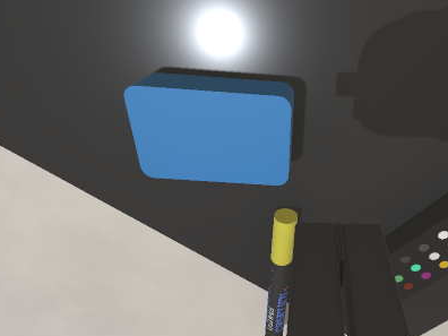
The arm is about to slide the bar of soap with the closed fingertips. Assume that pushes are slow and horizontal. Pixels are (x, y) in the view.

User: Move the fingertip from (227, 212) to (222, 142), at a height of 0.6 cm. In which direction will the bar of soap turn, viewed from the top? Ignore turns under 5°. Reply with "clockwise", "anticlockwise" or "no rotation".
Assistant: no rotation
